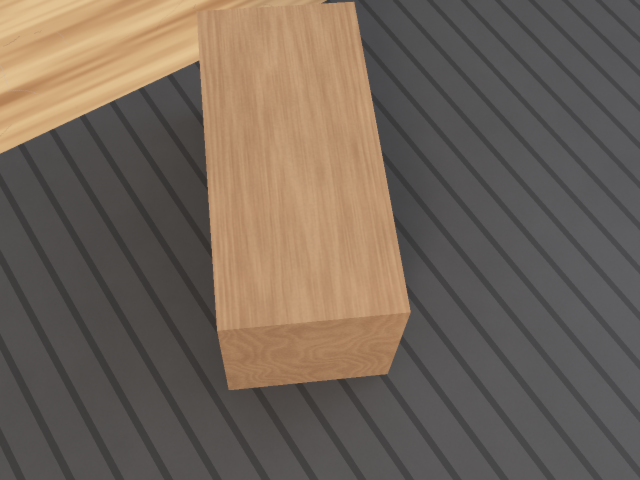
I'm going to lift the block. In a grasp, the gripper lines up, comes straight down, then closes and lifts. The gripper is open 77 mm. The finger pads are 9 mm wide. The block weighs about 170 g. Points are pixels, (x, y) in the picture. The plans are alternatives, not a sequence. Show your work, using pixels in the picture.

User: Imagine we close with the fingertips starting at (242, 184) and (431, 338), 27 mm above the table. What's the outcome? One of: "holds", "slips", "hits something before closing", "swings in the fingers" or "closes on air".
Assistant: Way in: a finger hits the block at (227, 141).
Answer: hits something before closing

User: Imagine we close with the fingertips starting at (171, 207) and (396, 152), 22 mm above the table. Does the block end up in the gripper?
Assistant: Way in: clear.
The fingers overlap it by 31 mm from their tips.
Width at the pads: 53 mm
Once gripped, the pads press on it about 10° from head-on.
Weight: about 170 g
Center of mass: (292, 193), 8 mm horizontally from the middle of where it's gripped
The pads can hold that.
Answer: Yes

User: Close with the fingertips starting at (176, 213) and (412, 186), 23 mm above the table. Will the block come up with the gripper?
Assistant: Way in: clear.
The fingers overlap it by 29 mm from their tips.
Width at the pads: 50 mm
Once gripped, the pads press on it head-on.
Weight: about 170 g
Center of mass: (292, 193), 1 mm horizontally from the middle of where it's gripped
The pads can hold that.
Answer: Yes.

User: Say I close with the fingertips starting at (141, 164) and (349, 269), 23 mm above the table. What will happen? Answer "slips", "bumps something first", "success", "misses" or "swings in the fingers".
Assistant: Way in: a finger hits the block at (368, 220).
Answer: bumps something first

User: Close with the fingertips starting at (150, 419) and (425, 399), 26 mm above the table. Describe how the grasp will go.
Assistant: Way in: clear.
Between the pads: nothing. They close 10 mm to the side of it.
Answer: The fingers miss it, and close on air.
